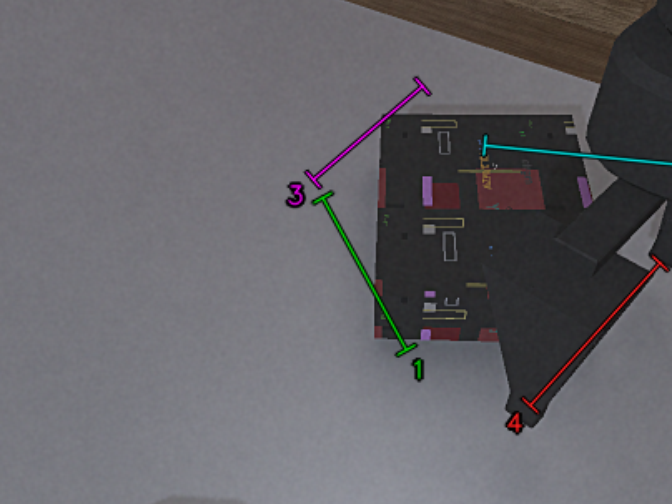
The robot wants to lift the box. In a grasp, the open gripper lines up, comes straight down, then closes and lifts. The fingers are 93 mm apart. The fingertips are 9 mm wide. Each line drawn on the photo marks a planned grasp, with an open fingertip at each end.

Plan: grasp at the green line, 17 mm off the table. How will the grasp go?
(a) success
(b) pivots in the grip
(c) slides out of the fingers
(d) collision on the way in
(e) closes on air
c
